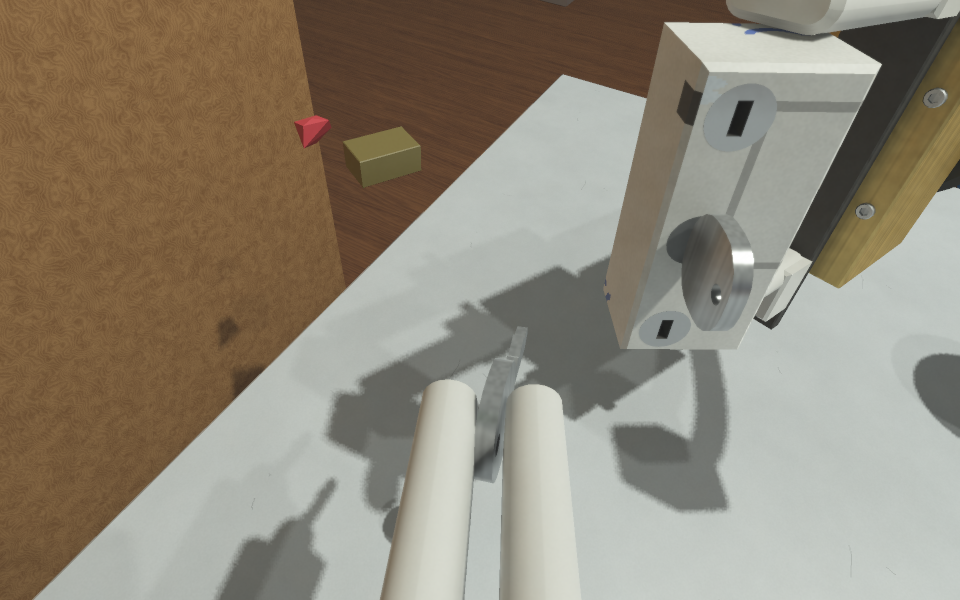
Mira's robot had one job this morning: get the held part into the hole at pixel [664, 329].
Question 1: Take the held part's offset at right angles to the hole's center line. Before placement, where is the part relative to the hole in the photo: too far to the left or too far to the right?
It's too far to the left.
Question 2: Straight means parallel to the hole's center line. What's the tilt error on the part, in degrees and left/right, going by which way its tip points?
10° right
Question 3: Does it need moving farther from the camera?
Yes.
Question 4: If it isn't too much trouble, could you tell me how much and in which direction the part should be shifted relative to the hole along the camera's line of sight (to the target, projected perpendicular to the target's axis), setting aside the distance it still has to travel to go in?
12.1 mm away from the camera
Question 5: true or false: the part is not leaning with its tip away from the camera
false
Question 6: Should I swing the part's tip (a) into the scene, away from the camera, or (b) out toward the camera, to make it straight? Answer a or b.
b
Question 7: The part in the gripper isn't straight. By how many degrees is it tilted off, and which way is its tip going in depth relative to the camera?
15°, tip away from the camera
